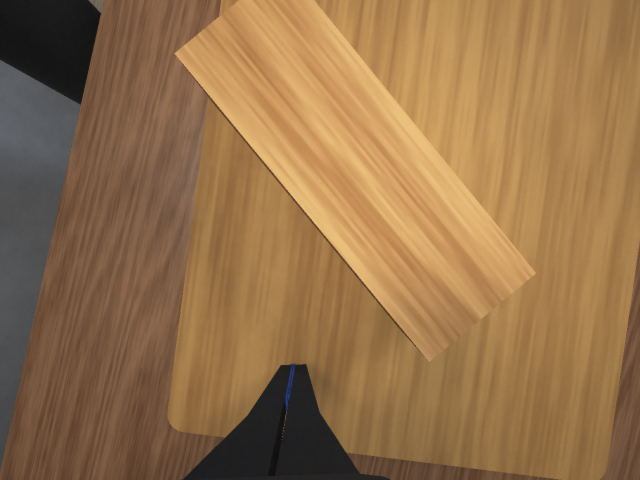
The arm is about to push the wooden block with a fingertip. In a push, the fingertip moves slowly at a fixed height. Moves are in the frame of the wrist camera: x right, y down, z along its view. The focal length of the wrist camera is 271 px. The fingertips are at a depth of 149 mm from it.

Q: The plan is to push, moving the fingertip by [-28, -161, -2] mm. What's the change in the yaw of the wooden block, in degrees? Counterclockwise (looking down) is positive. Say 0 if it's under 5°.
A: -17

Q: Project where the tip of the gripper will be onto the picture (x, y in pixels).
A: [242, 75]

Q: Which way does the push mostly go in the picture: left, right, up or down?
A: up

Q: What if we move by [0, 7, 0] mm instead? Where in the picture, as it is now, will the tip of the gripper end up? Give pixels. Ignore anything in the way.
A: [293, 382]

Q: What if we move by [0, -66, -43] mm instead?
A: [283, 254]
